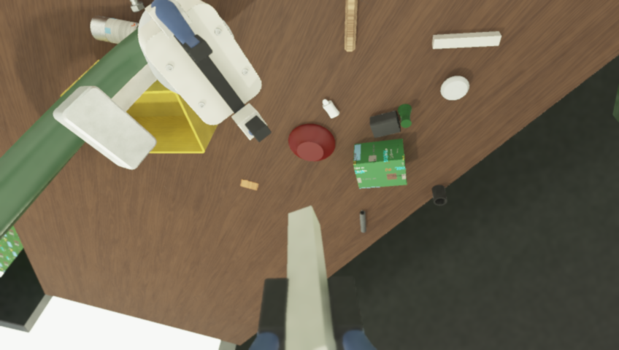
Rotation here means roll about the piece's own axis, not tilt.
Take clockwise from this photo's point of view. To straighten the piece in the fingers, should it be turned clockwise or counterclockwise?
clockwise
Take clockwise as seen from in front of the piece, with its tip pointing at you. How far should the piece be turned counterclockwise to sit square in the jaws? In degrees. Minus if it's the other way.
20
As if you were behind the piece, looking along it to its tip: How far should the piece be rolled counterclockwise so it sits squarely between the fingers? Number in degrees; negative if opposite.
-20
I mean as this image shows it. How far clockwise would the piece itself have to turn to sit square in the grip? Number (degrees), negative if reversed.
20
